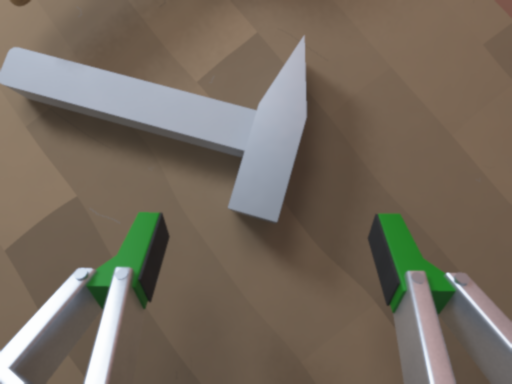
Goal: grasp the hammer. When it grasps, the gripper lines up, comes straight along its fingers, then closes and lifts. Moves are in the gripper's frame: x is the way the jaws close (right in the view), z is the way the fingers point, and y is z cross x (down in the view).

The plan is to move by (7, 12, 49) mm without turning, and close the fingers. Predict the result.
It's held firmly, and lifts cleanly.

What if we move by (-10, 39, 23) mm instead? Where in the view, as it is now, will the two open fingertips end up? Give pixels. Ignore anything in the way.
(172, 239) and (330, 240)

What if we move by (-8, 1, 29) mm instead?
(165, 184) and (343, 185)

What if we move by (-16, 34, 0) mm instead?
(149, 268) and (325, 270)
